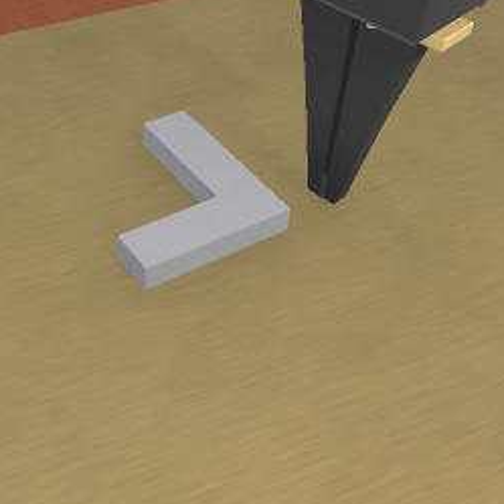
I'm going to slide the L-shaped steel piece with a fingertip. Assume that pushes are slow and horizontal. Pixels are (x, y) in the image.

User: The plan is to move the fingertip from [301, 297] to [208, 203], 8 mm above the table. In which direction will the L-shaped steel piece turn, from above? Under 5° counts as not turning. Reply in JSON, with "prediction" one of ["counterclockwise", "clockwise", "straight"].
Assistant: {"prediction": "straight"}
